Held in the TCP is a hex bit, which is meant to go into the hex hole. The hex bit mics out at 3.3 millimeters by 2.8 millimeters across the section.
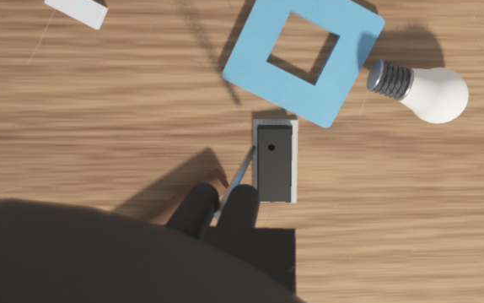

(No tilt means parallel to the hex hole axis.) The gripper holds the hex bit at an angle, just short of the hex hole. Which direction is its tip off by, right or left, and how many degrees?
Right, 1.7 degrees

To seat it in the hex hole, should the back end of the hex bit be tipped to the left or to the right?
right

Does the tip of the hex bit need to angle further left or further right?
Further left

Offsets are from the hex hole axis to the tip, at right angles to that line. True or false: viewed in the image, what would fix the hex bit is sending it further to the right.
True
